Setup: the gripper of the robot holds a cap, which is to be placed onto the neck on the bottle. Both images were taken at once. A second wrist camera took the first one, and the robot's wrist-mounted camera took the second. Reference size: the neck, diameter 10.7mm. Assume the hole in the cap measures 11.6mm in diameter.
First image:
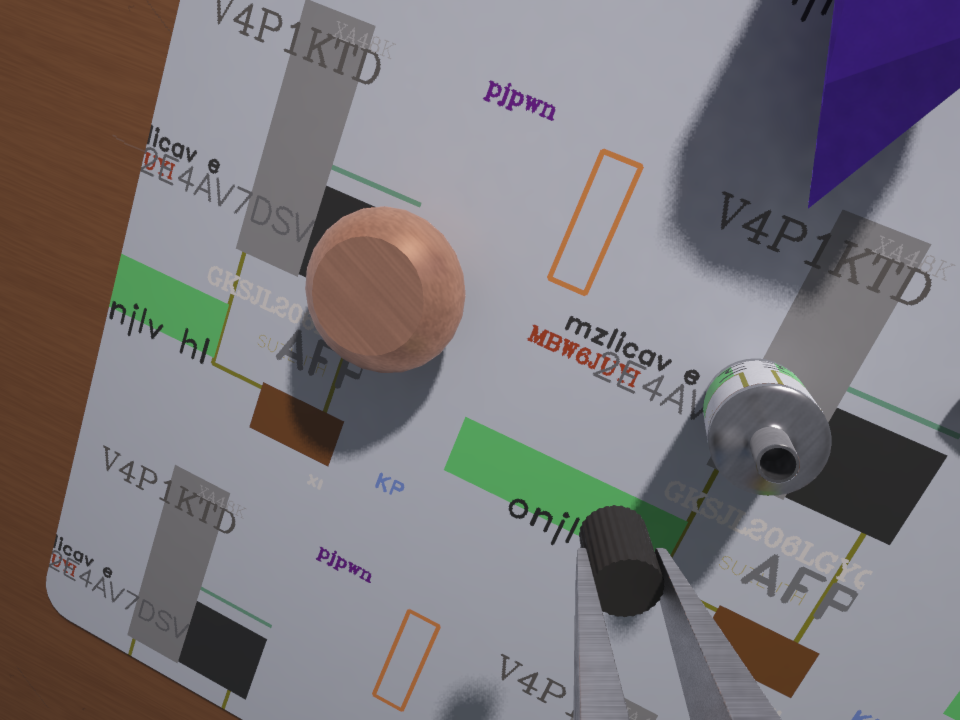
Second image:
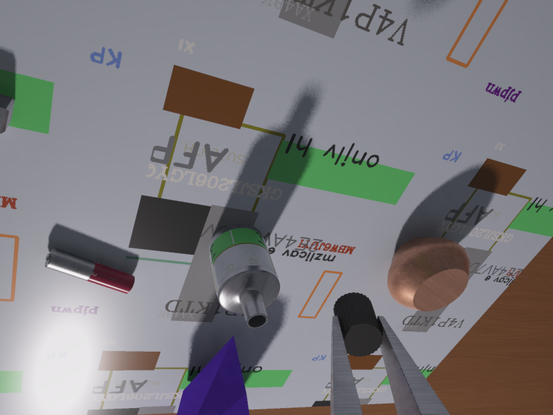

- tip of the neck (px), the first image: [777, 464]
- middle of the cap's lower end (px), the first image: [612, 532]
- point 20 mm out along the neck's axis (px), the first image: [790, 493]
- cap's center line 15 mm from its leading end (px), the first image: [623, 573]
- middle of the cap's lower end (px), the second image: [352, 308]
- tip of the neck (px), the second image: [257, 321]
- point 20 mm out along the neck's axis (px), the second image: [266, 357]
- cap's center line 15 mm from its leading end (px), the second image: [358, 331]
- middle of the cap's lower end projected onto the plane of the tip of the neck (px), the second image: [339, 281]
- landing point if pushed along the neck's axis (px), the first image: [616, 507]
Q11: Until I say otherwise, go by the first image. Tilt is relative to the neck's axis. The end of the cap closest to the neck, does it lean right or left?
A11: It leans left.
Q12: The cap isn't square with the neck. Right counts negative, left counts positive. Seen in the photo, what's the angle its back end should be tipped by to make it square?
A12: 12°
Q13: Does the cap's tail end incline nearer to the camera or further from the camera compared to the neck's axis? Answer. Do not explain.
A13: further
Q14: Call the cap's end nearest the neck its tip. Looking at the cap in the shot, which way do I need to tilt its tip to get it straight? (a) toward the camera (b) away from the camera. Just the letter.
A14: b
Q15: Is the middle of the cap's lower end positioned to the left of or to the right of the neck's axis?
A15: left
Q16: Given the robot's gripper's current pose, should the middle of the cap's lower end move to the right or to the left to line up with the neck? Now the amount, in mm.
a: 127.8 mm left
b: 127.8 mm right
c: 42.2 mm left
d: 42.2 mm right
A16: d
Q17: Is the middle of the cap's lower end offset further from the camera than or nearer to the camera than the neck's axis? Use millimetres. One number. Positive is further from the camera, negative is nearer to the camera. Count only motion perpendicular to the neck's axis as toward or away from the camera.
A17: 10.8
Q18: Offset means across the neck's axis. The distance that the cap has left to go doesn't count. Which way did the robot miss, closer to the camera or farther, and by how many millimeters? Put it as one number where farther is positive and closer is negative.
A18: +10.8 mm
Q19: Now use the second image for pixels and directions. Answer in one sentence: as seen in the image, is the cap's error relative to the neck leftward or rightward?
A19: Its error is rightward.
